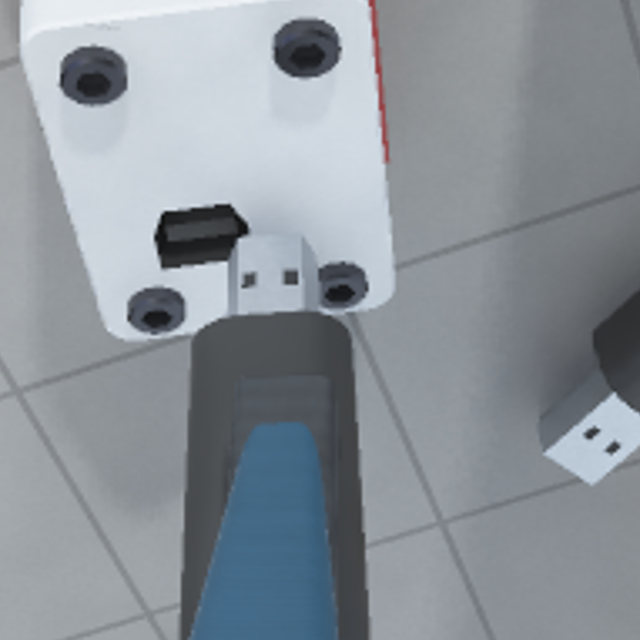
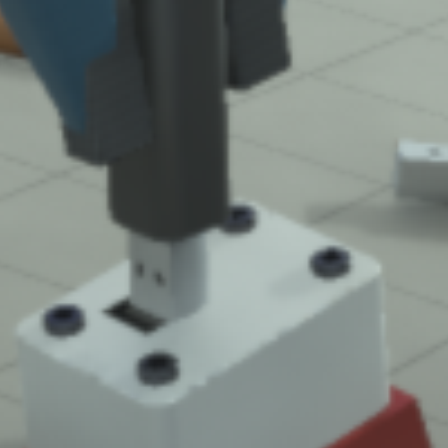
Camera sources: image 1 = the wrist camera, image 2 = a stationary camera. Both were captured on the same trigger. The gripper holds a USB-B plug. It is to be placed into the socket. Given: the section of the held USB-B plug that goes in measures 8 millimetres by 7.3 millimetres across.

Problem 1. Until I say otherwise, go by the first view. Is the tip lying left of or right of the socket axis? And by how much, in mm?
right, 6.2 mm
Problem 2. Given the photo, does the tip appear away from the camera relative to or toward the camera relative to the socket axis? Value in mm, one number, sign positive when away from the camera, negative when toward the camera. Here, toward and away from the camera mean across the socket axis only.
0.3
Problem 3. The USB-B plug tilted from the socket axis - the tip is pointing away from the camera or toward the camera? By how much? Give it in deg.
away, 6°
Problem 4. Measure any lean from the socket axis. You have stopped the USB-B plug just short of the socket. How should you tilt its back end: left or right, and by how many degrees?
Right, 4°
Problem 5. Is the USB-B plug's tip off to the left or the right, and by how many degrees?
The right, 4°
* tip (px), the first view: (273, 262)
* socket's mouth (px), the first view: (201, 236)
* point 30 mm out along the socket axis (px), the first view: (219, 525)
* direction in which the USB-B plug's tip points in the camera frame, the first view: [-0.05, -0.64, 0.76]
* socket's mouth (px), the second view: (146, 310)
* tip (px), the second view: (172, 306)
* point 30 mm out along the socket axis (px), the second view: (127, 106)
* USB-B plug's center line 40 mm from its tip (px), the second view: (162, 11)
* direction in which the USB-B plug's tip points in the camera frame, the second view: [0.03, 0.96, 0.27]
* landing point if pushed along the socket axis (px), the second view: (174, 329)
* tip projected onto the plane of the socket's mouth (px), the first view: (270, 232)
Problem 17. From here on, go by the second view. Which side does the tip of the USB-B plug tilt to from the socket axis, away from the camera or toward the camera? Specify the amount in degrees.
toward, 7°
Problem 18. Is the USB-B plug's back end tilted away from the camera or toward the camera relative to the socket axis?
away
